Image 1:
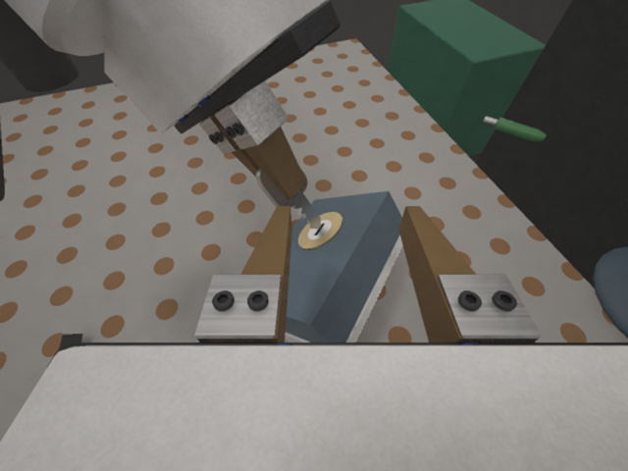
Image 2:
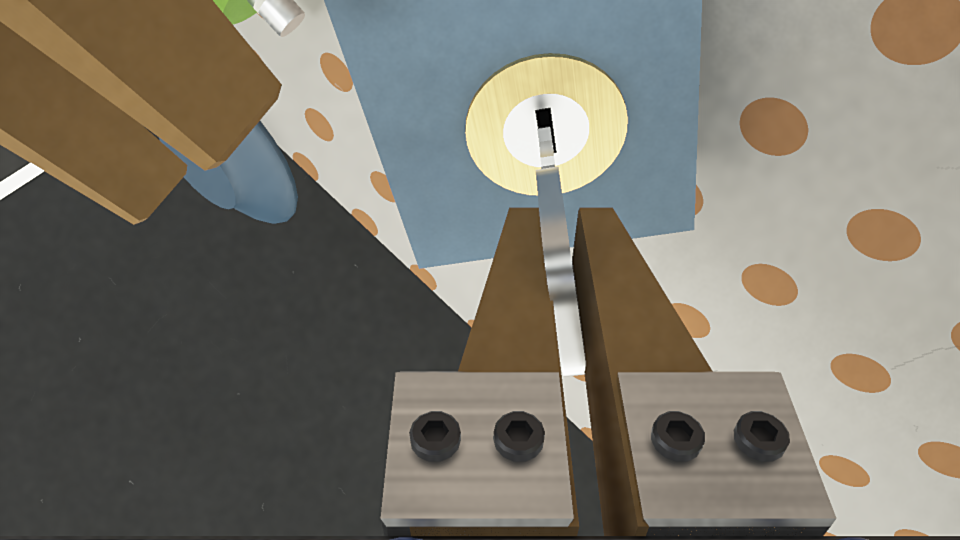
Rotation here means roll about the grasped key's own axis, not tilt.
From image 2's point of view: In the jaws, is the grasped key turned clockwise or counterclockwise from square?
counterclockwise
